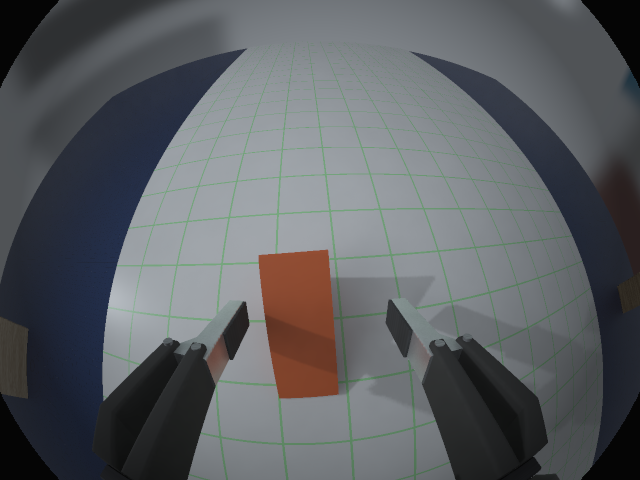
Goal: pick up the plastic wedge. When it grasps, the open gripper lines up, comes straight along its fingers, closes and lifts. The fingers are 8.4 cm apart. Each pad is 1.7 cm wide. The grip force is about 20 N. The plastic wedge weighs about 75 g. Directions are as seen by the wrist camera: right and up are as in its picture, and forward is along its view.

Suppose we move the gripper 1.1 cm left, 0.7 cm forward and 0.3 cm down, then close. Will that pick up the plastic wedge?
Yes.

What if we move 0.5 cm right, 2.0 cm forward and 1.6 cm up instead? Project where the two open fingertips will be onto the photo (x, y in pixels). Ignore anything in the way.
[262, 282] and [385, 280]

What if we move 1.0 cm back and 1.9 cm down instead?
[245, 347] and [389, 345]

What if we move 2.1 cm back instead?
[235, 325] and [398, 323]

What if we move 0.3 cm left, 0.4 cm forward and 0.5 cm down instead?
[246, 318] and [380, 316]
